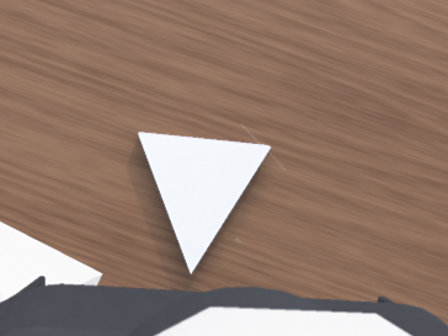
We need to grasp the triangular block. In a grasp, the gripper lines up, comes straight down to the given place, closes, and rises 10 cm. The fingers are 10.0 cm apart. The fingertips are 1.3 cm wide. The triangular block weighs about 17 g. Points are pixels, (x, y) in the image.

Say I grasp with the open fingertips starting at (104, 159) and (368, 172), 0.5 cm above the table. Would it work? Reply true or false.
true
